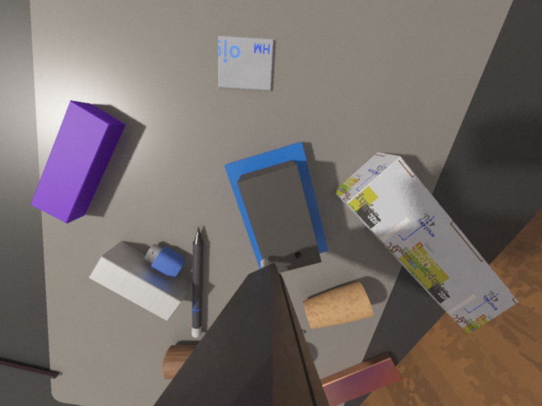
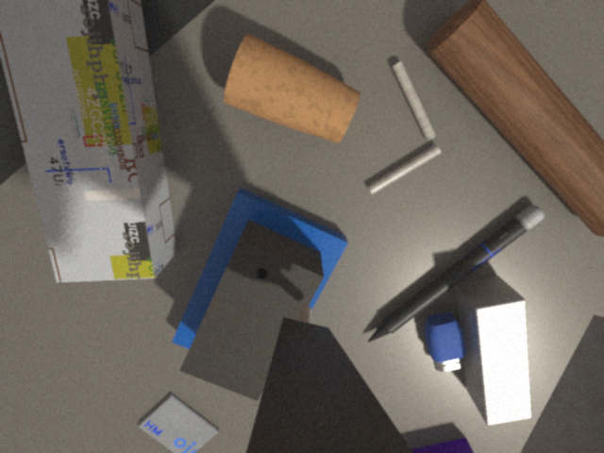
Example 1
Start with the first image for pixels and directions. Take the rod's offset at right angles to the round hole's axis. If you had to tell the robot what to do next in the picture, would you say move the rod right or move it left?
I'd say move it right.
